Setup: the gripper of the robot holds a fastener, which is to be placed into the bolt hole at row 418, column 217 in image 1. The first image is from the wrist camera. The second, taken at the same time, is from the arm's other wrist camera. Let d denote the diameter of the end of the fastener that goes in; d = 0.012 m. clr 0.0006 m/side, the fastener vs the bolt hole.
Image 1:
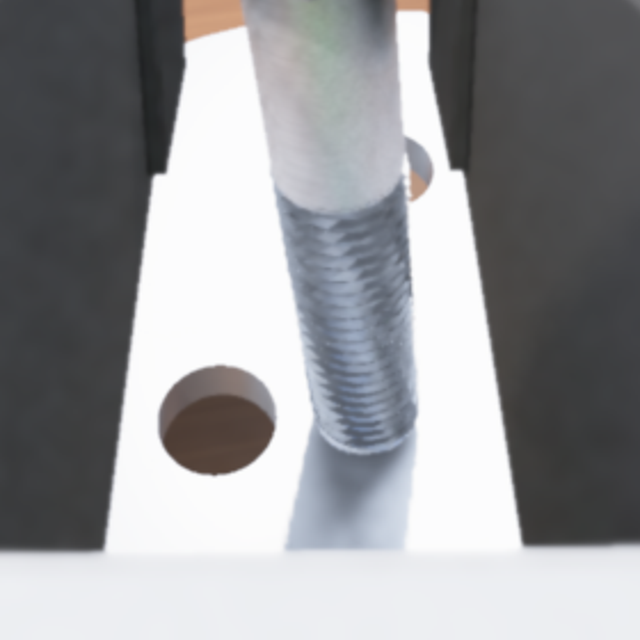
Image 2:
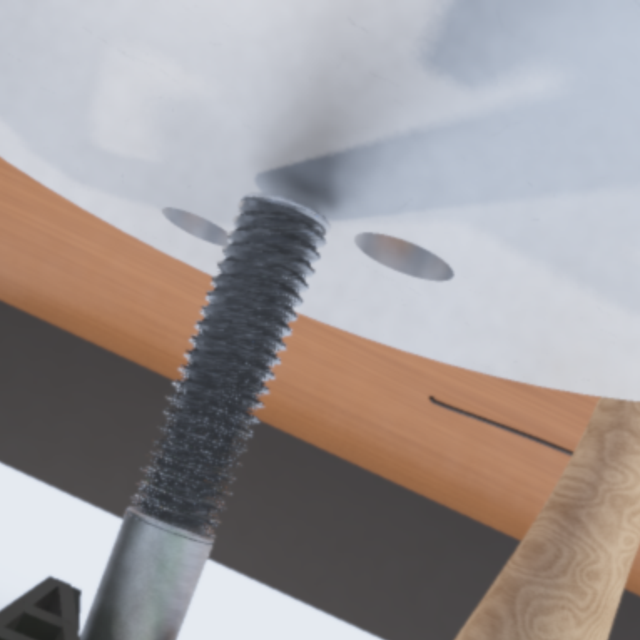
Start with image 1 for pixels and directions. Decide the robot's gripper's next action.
Tilt the fastener's back end 4.7° right, pivoting on its tip. Shift the fastener 16 mm left. Then guide it straight in.
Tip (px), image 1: [366, 405]
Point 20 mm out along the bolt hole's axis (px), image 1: [205, 313]
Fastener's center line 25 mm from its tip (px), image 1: [350, 268]
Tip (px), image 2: [286, 211]
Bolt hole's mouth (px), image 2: [403, 257]
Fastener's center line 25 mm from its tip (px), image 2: [215, 403]
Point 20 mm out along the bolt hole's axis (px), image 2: [334, 402]
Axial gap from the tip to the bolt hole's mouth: 2 mm
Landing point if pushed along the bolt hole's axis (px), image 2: [292, 199]
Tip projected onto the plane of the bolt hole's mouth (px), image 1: [365, 413]
